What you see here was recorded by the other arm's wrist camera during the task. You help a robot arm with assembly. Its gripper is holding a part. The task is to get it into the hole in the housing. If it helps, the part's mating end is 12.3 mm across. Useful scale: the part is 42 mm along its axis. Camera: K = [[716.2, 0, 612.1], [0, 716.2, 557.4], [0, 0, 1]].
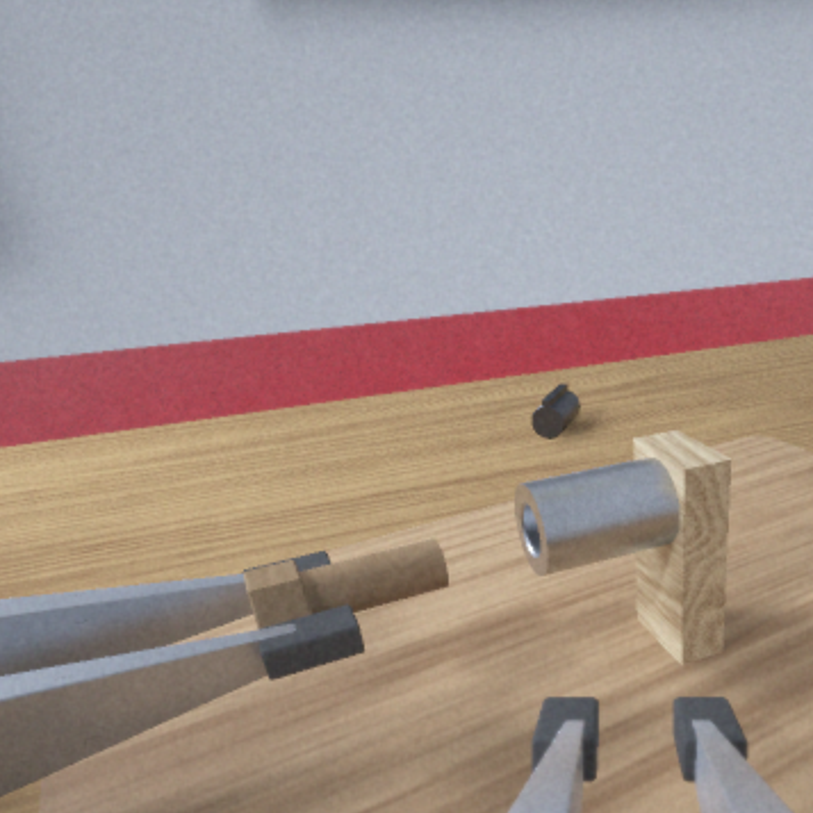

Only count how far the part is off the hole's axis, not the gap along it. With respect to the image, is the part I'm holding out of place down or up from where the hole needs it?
down
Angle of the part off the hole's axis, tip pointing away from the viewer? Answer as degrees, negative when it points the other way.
+3
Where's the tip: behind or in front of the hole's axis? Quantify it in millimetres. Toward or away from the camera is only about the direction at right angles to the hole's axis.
3.1 mm behind
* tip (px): (440, 562)
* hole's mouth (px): (530, 530)
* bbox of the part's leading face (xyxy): [431, 538, 448, 586]
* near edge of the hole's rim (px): (537, 528)
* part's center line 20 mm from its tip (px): (356, 585)
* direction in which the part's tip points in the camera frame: [0.87, -0.25, 0.42]
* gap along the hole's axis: 23.1 mm
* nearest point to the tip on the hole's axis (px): (439, 551)
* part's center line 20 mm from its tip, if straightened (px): (355, 582)
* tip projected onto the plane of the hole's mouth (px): (529, 541)
